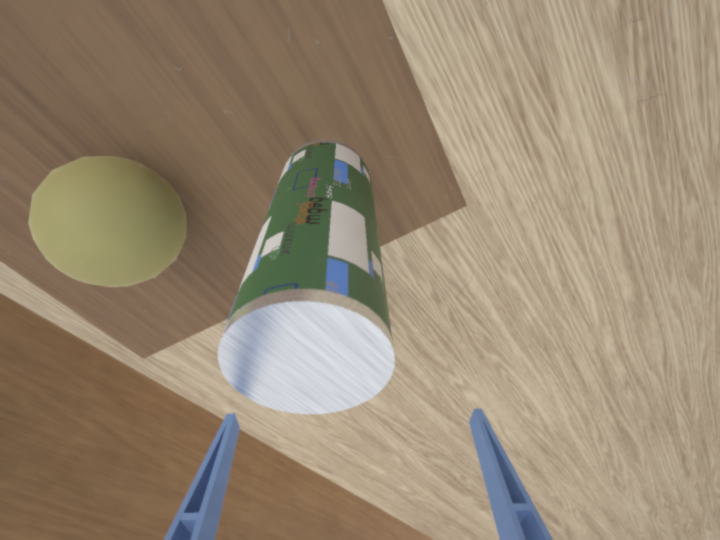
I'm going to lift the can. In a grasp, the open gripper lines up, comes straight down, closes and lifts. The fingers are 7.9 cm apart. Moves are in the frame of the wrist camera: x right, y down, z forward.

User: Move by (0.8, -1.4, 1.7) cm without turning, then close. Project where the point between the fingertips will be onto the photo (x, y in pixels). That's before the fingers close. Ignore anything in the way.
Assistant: (378, 362)

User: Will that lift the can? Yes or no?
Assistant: No

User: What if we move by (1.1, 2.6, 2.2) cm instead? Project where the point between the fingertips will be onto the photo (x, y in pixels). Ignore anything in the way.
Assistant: (383, 460)

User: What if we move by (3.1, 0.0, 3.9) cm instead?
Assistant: (425, 382)

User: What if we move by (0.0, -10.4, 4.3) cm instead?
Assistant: (356, 151)

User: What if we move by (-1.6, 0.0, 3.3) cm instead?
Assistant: (319, 385)

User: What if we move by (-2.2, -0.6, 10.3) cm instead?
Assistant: (321, 340)

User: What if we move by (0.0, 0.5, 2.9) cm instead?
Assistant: (356, 402)

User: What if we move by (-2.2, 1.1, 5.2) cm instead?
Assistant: (311, 396)
